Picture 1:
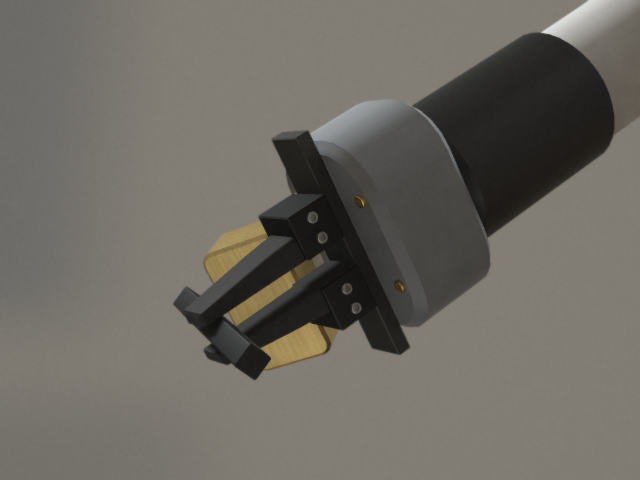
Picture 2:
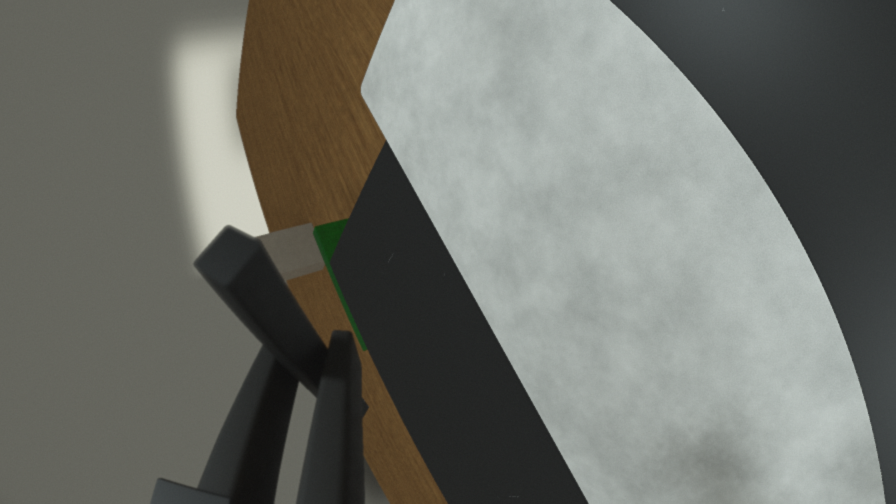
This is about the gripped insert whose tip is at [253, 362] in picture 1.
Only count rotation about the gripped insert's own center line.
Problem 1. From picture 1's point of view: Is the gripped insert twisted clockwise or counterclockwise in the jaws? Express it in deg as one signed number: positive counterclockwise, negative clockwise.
25.6
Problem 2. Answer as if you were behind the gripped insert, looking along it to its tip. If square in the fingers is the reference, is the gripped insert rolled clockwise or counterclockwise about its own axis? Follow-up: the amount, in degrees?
clockwise, 25.6 deg
